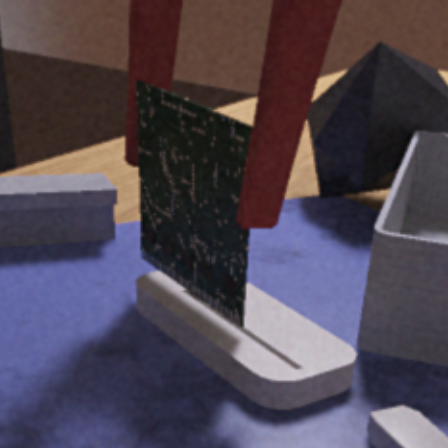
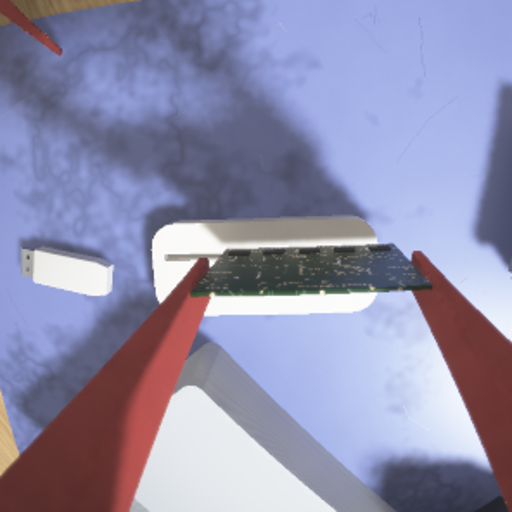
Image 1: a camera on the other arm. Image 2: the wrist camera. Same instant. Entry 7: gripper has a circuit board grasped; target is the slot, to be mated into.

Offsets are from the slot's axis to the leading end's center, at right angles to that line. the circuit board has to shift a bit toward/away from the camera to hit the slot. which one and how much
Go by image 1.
toward, 21.6 mm

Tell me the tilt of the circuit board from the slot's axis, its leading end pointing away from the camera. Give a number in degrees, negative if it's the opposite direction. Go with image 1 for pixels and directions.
0

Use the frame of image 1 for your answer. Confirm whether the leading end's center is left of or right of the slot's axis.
left

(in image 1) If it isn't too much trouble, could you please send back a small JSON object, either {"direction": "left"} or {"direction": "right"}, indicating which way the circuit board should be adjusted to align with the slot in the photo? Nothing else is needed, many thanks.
{"direction": "right"}
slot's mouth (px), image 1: (237, 326)
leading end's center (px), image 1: (188, 290)
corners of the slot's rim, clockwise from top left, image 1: (181, 290), (188, 289), (303, 367), (296, 369)
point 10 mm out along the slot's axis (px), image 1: (239, 300)
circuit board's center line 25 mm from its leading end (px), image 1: (189, 226)
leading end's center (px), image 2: (309, 248)
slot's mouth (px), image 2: (244, 256)
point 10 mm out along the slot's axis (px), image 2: (241, 261)
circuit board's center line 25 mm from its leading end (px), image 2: (310, 260)
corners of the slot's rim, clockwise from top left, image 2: (164, 254), (328, 249), (328, 257), (164, 261)
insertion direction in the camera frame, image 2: [0.01, -0.13, 0.99]
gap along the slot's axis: 3.7 mm
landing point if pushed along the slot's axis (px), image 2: (309, 246)
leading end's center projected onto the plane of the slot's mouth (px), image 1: (188, 299)
